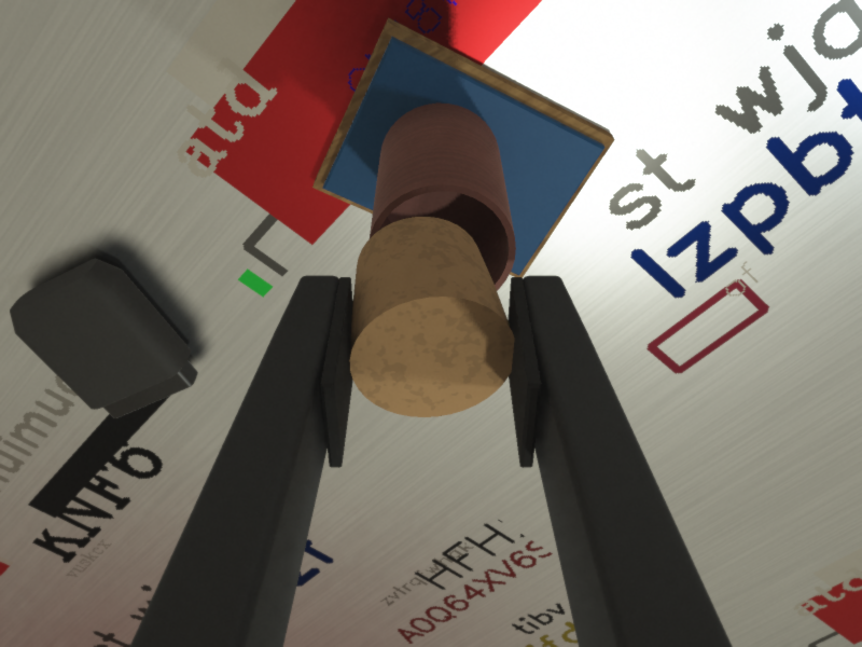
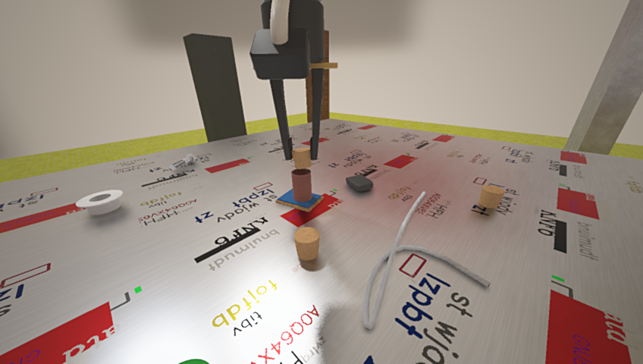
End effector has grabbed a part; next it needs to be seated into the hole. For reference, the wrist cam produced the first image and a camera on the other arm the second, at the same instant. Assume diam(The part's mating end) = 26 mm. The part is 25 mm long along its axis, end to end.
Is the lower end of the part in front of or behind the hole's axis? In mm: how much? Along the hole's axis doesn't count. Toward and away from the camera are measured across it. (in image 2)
2 mm in front

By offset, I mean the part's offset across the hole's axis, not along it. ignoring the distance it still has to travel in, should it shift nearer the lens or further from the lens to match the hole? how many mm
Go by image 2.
further from the lens, 2 mm

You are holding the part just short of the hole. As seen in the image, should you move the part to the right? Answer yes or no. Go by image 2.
No

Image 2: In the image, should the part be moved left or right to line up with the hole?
Left

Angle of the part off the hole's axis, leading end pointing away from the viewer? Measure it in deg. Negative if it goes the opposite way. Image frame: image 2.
-7

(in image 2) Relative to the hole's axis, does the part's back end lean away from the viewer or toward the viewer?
Away

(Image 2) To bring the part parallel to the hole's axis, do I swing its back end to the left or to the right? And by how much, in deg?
5° right

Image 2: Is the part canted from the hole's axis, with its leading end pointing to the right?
Yes
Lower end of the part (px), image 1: [419, 269]
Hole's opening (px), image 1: [442, 252]
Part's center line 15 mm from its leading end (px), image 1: [427, 321]
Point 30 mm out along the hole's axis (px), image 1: [444, 343]
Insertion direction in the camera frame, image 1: [0.00, -0.58, 0.81]
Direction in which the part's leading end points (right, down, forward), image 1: [-0.11, -0.66, 0.74]
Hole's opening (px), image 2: [301, 171]
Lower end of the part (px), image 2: [303, 166]
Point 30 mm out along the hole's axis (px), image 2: [299, 152]
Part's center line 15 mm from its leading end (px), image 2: [302, 156]
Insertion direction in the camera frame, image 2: [0.02, 0.91, 0.42]
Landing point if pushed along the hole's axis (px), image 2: [303, 171]
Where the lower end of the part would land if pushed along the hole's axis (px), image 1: [419, 247]

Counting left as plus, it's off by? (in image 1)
4 mm

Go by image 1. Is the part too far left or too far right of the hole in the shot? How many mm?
Left, 4 mm

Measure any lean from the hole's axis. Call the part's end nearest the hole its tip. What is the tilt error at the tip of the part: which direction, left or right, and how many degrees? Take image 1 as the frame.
Left, 6°

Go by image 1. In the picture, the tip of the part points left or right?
left
